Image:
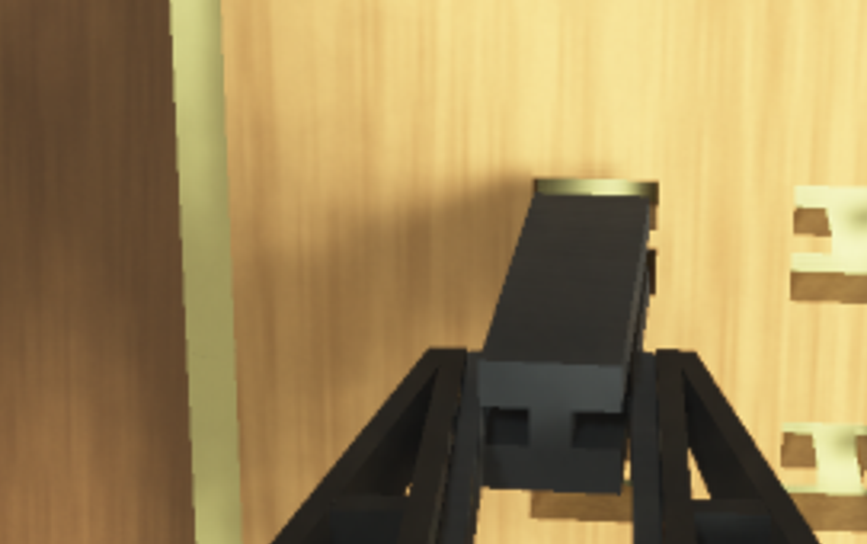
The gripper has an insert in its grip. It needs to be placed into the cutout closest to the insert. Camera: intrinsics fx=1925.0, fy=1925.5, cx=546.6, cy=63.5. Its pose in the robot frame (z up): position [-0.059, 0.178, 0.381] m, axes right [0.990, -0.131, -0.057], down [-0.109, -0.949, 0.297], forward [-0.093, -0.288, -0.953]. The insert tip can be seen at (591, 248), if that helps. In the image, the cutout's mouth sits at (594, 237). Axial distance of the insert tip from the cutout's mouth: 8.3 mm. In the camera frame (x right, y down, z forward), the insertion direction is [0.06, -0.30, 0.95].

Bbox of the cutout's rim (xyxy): [532, 177, 658, 296]
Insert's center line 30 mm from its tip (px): (558, 391)
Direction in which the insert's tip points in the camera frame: [0.11, -0.29, 0.95]
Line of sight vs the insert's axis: 23 deg
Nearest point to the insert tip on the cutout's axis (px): (591, 270)
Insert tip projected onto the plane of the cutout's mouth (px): (594, 216)

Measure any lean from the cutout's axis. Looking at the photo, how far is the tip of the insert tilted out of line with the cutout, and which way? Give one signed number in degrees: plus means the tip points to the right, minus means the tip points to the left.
3°

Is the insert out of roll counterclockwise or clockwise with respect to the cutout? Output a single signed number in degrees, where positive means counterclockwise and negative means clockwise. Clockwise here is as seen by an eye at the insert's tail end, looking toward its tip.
1

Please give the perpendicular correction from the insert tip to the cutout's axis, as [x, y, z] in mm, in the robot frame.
[-0.3, -2.3, 0.0]

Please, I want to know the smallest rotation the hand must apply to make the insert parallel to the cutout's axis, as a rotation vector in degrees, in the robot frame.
[0, 3, 0]

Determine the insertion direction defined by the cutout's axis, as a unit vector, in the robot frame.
[0.00, 0.00, -1.00]

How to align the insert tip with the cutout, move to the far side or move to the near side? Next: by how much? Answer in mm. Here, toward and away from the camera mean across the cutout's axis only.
Far side, 2.3 mm

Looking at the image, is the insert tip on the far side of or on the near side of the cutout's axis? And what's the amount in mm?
Near side, 2.3 mm
